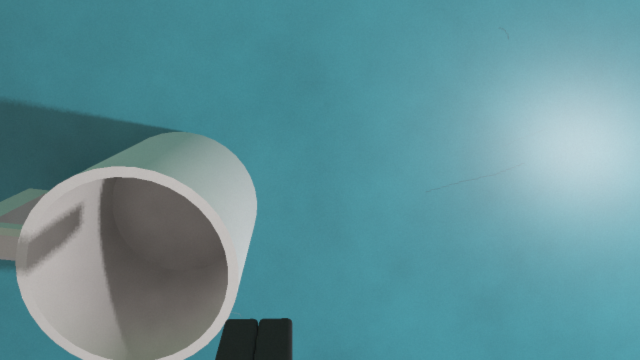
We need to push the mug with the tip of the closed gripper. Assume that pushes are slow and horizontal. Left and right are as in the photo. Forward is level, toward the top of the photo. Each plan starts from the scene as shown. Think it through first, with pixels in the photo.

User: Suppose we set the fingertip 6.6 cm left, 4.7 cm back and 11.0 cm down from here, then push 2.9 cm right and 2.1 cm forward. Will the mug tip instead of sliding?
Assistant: Center of mass: (150, 226)
Path: (143, 307) to (200, 267)
The push is 1.2 cm up, and the edge of the base is 3.9 cm past the center of mass.
Tipping takes table friction over about 3.2, and most tables have less.
Answer: No.

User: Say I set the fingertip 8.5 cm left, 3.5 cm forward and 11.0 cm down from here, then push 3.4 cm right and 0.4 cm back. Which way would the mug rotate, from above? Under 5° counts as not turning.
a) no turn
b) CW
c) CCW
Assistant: Center of mass: (150, 226)
Path: (87, 145) to (162, 152)
Looking along the push, its line passes 2.8 cm left of the center of mass.
Pushing on the left turns it clockwise.
Answer: b

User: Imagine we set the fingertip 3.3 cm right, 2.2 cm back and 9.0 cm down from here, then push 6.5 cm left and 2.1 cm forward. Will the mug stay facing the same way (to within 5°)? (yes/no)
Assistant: Center of mass: (150, 226)
Path: (347, 274) to (200, 233)
Looking along the push, its line passes 0.1 cm right of the center of mass.
That leaves almost no lever to turn it.
Answer: yes

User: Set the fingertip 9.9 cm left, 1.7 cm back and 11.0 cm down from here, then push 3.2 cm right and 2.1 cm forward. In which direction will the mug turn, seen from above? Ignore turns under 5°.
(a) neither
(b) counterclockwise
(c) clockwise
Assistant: Center of mass: (150, 226)
Path: (69, 252) to (133, 209)
Looking along the push, its line passes 0.9 cm left of the center of mass.
Pushing on the left turns it clockwise.
Answer: c

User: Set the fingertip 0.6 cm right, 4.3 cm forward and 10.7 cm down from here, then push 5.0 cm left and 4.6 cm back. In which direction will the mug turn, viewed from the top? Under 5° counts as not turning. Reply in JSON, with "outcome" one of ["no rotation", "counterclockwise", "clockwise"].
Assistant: Center of mass: (150, 226)
Path: (286, 127) to (182, 224)
Looking along the push, its line passes 1.0 cm left of the center of mass.
Pushing on the left turns it clockwise.
Answer: {"outcome": "clockwise"}
